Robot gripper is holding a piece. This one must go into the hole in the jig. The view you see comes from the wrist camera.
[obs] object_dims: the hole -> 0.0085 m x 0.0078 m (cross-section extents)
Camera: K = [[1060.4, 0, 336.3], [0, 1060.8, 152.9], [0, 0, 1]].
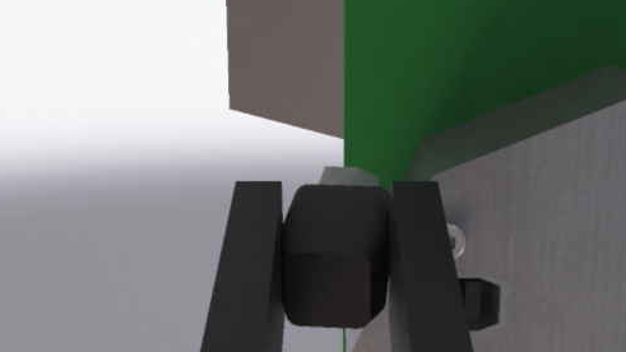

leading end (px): (351, 194)
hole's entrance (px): (473, 304)
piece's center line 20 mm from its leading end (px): (337, 252)
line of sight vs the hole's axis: 25.3°
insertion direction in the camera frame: [0.00, -0.28, 0.96]
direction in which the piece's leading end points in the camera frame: [0.10, -0.31, 0.95]
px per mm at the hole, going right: 6.8
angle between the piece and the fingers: 7.5°
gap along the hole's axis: 4.9 mm
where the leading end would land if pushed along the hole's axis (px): (351, 183)
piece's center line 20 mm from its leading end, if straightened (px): (353, 247)

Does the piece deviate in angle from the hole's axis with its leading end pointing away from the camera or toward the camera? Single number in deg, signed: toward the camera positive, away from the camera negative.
+0.9

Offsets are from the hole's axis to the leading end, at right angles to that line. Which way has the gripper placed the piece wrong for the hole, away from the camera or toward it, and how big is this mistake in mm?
Toward the camera, 21.8 mm.

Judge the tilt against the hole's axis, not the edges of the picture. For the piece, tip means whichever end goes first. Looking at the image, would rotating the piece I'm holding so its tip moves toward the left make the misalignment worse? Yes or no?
No

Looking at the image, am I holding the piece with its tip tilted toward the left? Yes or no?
No
